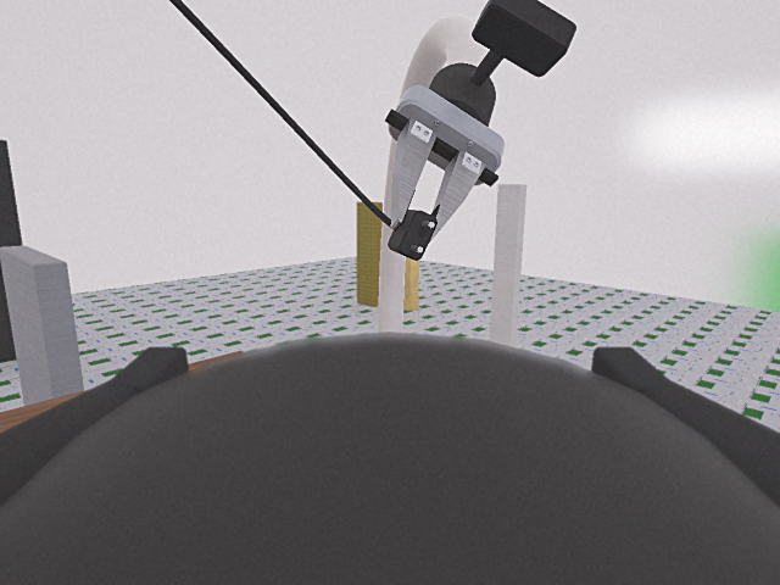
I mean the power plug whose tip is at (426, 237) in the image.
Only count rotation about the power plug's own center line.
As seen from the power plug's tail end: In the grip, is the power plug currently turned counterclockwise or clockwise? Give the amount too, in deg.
clockwise, 5°
